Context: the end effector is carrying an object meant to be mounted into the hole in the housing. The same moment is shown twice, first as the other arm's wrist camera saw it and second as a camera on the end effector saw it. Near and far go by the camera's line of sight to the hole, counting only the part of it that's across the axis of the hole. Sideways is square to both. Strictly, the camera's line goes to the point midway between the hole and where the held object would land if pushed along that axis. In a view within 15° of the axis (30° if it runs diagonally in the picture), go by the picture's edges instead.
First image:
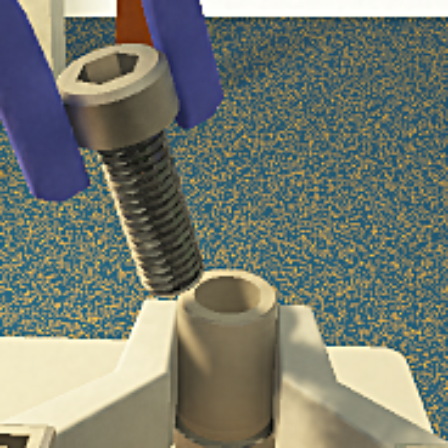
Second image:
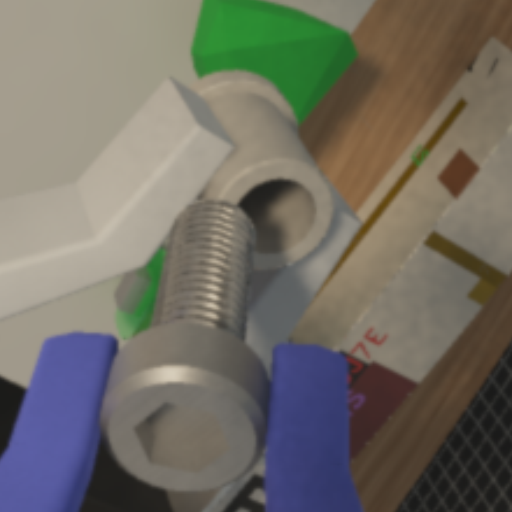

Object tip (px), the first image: (173, 275)
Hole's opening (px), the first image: (227, 294)
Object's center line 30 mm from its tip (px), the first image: (120, 108)
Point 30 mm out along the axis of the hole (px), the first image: (232, 114)
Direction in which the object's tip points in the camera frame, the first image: [0.22, 0.87, 0.44]
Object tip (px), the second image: (213, 233)
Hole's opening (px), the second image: (274, 216)
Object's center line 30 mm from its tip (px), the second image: (188, 395)
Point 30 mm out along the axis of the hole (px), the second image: (353, 357)
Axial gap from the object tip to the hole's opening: 5 mm
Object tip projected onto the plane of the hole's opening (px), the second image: (203, 211)
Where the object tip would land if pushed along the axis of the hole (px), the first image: (173, 306)
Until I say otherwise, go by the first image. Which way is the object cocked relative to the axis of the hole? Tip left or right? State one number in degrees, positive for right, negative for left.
13
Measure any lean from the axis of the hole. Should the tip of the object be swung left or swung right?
It should be swung left.
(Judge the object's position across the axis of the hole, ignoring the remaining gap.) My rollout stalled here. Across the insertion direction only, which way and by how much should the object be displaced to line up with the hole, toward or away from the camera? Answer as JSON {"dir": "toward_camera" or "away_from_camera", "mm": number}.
{"dir": "away_from_camera", "mm": 4}
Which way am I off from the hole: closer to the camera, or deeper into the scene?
Closer to the camera.
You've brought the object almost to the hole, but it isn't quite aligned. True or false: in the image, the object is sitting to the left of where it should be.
True
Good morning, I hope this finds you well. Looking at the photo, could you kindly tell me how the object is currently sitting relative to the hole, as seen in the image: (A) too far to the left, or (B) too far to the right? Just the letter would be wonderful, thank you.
A
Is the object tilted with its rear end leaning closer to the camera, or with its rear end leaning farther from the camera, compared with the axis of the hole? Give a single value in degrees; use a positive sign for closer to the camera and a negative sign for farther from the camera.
11
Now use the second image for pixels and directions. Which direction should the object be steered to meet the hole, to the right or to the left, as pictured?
It should be steered to the right.
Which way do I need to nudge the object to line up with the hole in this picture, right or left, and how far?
Right, 7 mm
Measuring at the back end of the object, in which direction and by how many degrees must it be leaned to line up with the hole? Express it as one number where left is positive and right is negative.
-16°
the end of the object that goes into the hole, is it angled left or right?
right
